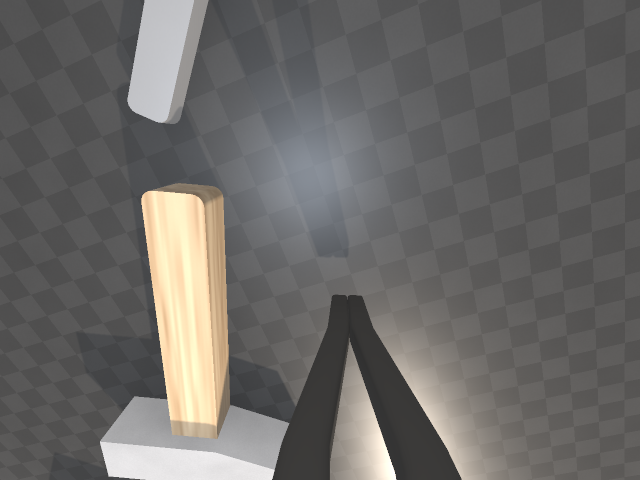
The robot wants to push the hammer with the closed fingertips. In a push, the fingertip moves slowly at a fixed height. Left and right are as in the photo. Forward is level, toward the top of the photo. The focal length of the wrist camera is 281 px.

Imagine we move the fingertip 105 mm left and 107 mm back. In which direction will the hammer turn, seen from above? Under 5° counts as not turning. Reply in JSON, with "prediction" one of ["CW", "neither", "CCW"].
{"prediction": "CCW"}

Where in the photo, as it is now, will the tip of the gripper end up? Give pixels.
[184, 439]
